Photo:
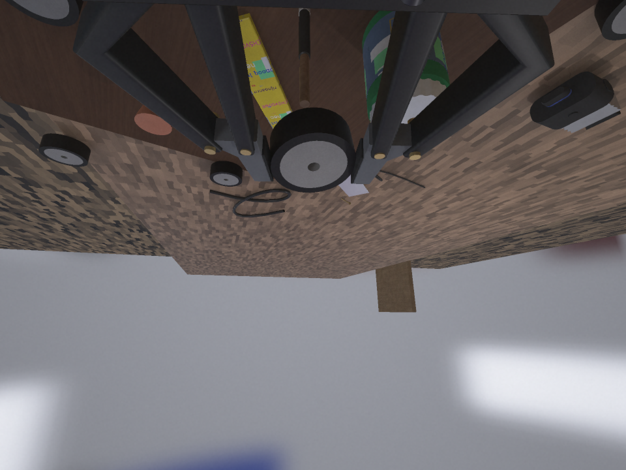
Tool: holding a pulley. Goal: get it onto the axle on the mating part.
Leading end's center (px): (310, 142)
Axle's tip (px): (304, 104)
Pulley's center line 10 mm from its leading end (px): (312, 155)
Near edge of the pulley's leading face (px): (309, 106)
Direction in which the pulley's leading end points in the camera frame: [-0.10, -0.88, 0.46]
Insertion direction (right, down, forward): [-0.01, -0.96, 0.27]
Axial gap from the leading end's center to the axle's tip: 27.5 mm
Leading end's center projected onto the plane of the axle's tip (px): (310, 100)
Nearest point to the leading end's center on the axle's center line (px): (304, 145)
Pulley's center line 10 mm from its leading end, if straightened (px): (310, 158)

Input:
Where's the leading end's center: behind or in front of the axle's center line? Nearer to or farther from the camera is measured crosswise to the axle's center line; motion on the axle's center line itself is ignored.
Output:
In front

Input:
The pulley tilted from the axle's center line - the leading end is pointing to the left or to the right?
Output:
Left

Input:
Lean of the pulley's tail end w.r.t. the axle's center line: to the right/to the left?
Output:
Right

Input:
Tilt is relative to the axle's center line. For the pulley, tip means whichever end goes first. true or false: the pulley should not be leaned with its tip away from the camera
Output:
true
